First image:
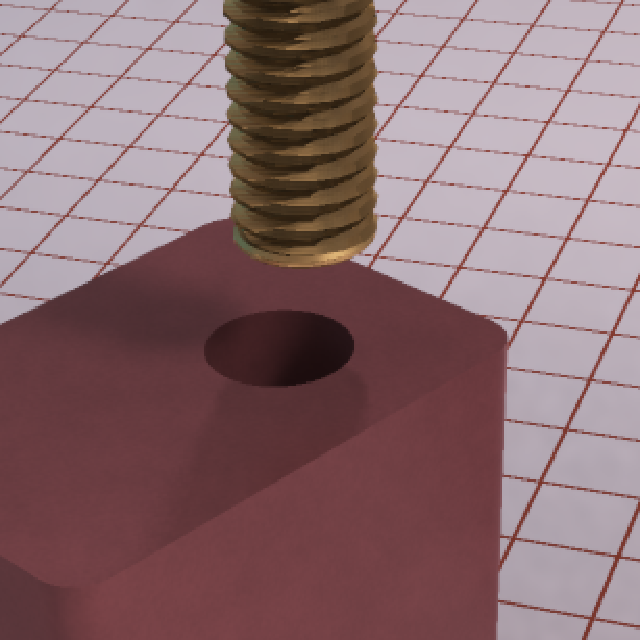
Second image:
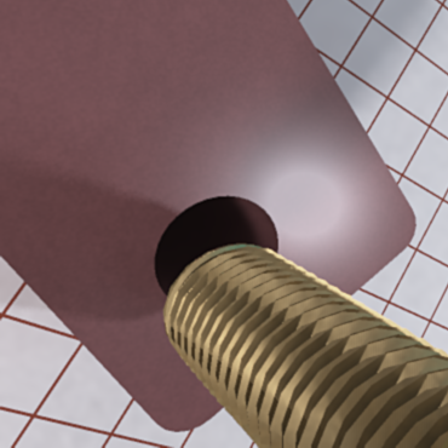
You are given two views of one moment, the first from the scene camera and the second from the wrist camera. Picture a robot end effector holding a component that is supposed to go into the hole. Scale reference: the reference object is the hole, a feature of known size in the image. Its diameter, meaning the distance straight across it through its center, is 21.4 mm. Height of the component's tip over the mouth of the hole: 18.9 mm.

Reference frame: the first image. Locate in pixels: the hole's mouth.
(279, 347)
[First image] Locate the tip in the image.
(304, 236)
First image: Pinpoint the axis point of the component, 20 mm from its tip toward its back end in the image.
(301, 97)
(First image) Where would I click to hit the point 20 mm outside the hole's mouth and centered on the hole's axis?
(274, 219)
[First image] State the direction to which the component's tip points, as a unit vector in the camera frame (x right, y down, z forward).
[0.07, 0.79, 0.60]
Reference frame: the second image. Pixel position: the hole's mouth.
(219, 253)
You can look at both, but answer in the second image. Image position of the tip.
(229, 302)
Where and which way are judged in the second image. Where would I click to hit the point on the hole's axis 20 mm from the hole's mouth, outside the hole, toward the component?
(258, 279)
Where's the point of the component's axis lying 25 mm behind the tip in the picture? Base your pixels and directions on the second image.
(290, 351)
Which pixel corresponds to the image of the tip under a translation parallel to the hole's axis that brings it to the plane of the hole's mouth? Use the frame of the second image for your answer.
(195, 274)
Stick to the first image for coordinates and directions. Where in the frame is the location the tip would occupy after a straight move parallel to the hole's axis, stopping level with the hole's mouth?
(307, 358)
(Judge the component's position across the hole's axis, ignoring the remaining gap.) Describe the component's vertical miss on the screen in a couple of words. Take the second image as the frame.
Too far down
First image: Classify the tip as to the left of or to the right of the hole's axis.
right
